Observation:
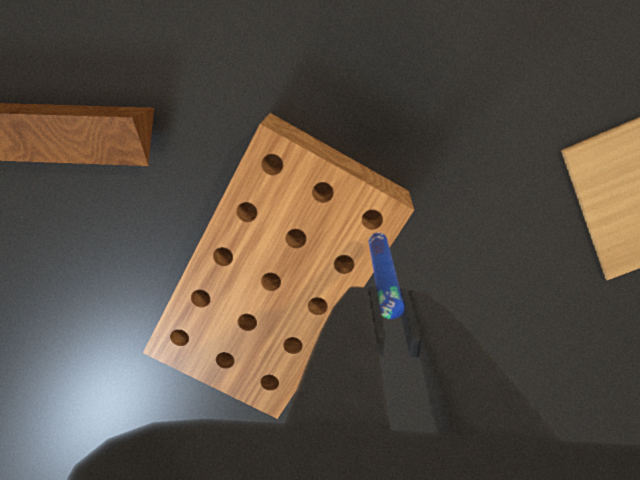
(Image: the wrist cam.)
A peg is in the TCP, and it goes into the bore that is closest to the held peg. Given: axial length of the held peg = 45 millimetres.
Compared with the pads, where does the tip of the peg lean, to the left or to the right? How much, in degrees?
0°
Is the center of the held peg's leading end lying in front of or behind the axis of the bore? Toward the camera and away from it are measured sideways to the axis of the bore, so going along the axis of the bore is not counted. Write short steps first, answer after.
Tip at (378, 241), bore at (372, 219)
Gap along the axis ≈ 11.4 mm
Pushed straight in, it lands at (376, 228)
Its miss has a component of 9.5 px away from the viewer
Scale that way ≈ 2.82 px/mm
Offset = 9.5 / 2.82 = 3.4 mm
Answer: behind
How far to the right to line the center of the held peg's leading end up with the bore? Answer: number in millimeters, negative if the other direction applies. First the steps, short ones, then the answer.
Tip at (378, 241), bore at (372, 219)
Gap along the axis ≈ 11.4 mm
Pushed straight in, it lands at (376, 228)
Its miss has a component of 4.1 px to the right
Scale that way ≈ 3.01 px/mm
Offset = 4.1 / 3.01 = 1.4 mm
Answer: -1.4
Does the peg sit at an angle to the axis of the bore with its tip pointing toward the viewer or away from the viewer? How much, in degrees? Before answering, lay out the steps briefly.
If it were straight, the peg would be seen about 21° from end-on
It's seen about 22° from end-on
Its rear end leans 22 - 21 = 1° away from the viewer, so its tip points toward the viewer
Answer: toward, 1°
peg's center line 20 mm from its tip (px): (383, 267)
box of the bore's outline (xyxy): [361, 209, 382, 229]
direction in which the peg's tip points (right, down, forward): [0.02, -0.37, 0.93]
